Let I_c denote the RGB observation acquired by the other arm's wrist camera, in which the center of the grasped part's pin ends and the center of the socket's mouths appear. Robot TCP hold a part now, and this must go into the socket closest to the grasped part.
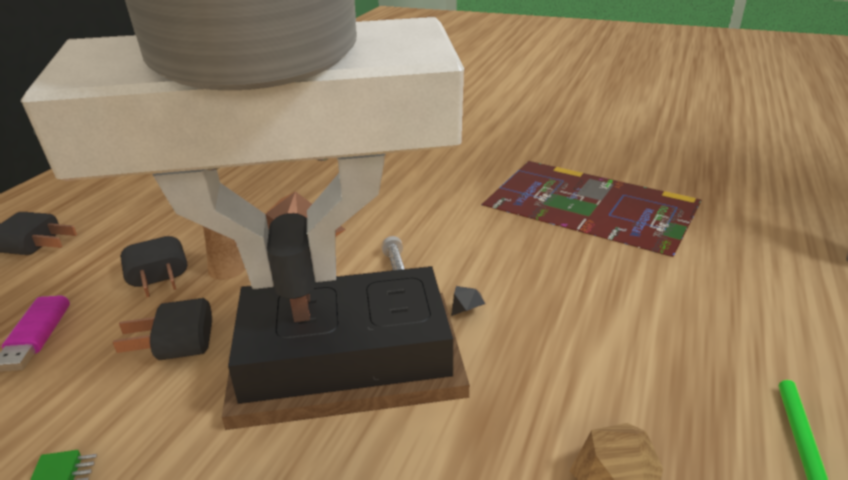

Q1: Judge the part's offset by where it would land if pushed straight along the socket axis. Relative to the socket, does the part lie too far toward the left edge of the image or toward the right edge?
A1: It lies too far toward the left edge.
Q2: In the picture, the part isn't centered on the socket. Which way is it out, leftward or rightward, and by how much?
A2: Leftward, 2 mm
